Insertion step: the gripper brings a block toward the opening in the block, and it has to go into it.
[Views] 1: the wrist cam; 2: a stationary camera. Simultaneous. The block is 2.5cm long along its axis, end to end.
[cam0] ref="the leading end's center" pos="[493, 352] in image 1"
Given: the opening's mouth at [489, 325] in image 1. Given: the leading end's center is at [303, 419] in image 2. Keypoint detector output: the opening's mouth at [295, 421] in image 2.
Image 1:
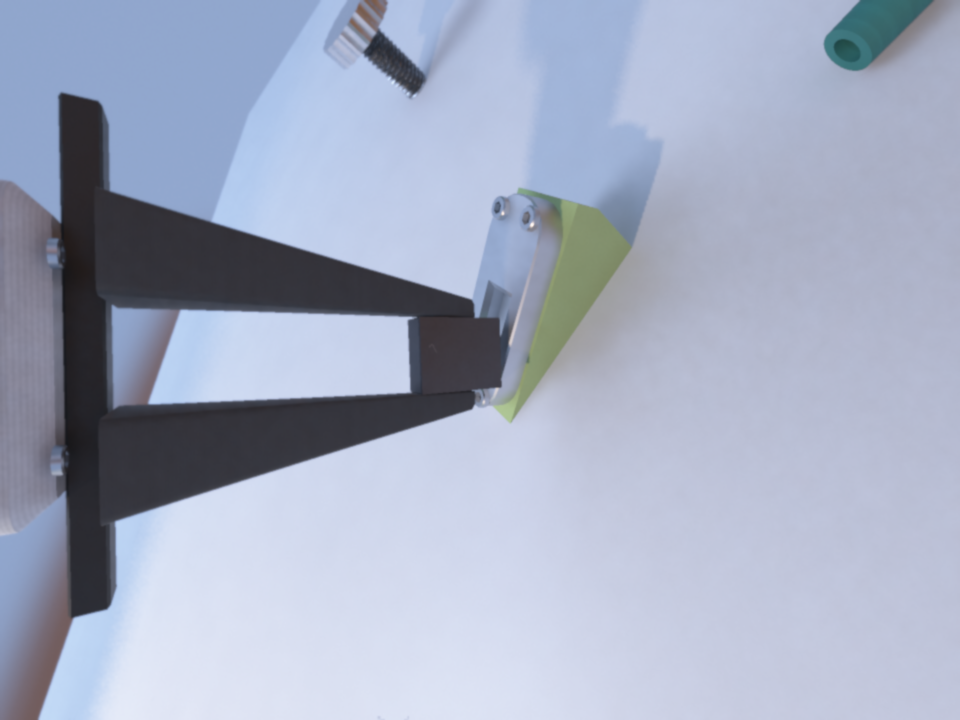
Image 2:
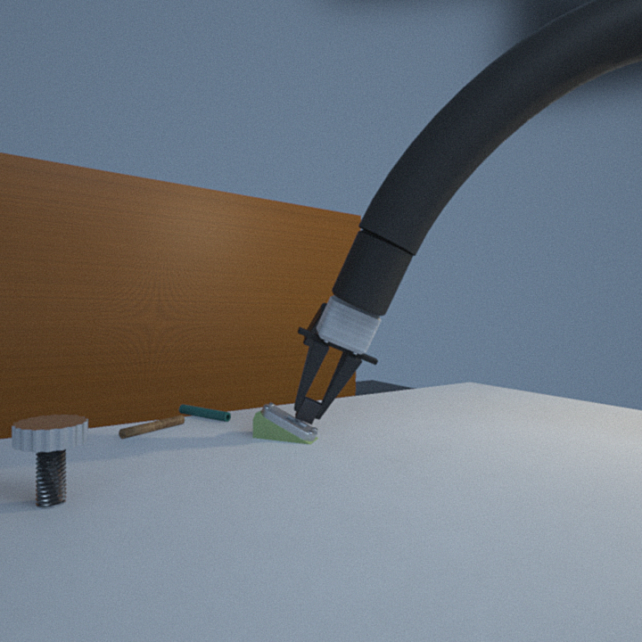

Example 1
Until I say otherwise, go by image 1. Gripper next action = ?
Tilt the block's tail end 4 deg towards the camera, pivoting on its leading end. Twist it 26 deg clockwise, as seen from its tail end. Move the block 8 mm up in the image and 6 mm away from the camera. Then push it straight in.
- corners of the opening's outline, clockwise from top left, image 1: [490, 287], [507, 297], [489, 363], [474, 349]
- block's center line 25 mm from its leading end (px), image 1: [414, 355]
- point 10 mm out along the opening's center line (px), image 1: [462, 324]
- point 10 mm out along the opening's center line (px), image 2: [299, 413]
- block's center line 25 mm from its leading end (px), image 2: [313, 401]
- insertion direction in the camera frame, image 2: [-0.41, 0.90, 0.17]
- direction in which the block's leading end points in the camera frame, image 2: [-0.44, 0.87, 0.23]
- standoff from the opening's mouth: 3 mm
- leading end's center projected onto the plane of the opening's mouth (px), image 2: [302, 421]
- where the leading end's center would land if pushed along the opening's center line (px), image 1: [501, 352]
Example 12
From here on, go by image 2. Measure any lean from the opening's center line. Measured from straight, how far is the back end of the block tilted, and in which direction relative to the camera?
4°, toward the camera
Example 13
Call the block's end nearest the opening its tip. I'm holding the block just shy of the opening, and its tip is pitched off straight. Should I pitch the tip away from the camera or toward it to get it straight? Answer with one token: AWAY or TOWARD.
TOWARD
